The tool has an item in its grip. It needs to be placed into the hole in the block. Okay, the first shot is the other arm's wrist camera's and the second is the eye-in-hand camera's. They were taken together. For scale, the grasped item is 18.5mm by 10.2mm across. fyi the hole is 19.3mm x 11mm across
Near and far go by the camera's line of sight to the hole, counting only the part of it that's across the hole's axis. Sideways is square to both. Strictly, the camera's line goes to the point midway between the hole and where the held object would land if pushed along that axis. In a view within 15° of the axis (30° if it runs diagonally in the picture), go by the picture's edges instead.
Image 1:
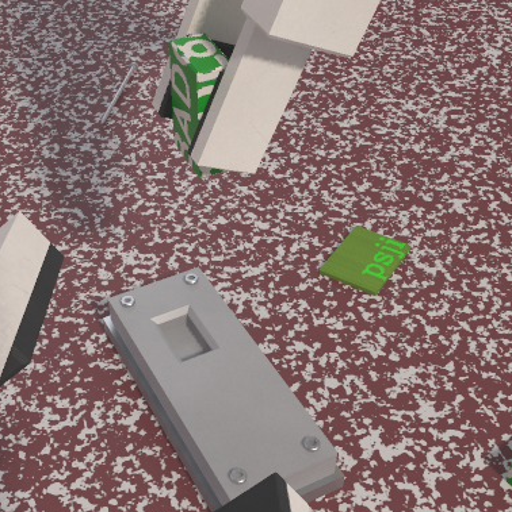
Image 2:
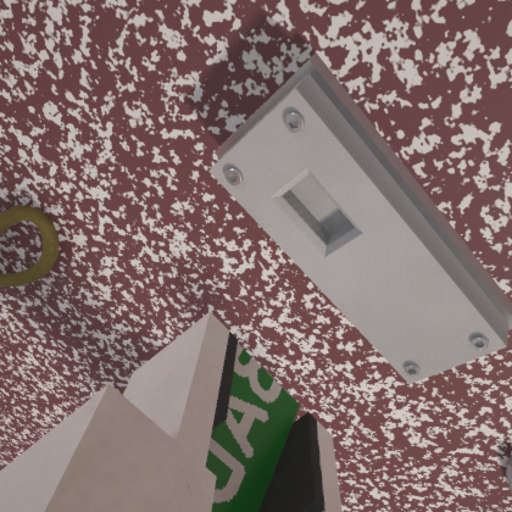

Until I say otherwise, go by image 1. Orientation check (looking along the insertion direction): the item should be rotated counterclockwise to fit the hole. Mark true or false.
True

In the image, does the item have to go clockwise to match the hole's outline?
No.

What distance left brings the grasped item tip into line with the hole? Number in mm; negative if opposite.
+8.3

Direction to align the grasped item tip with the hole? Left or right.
left

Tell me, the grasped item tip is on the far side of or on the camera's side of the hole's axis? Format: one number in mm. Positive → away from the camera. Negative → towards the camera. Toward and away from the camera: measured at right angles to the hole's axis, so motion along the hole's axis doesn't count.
+3.0

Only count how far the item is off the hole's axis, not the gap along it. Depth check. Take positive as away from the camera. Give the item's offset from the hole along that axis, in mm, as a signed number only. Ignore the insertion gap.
+3.0

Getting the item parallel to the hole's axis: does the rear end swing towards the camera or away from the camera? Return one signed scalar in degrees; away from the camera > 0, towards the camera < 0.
+1
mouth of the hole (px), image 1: [184, 333]
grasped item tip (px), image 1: [203, 157]
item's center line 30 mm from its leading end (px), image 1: [201, 59]
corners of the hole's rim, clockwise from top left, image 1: [157, 320], [186, 309], [212, 346], [181, 357]
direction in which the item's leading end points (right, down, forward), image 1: [0.01, 0.68, 0.73]
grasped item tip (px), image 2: [249, 378]
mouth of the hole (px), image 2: [316, 215]
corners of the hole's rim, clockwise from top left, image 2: [279, 199], [307, 177], [353, 231], [324, 249]
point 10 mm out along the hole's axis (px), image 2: [305, 234]
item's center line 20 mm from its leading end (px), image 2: [206, 465]
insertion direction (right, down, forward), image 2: [0.31, -0.67, 0.68]
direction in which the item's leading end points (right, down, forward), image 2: [0.29, -0.68, 0.67]
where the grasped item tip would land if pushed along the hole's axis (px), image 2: [341, 200]
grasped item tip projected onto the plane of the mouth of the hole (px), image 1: [208, 325]

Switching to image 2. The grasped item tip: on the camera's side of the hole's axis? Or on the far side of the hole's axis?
camera's side

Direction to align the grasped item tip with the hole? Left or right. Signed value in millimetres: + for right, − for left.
-4.0

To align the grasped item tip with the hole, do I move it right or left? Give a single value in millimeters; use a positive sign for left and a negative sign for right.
+4.0
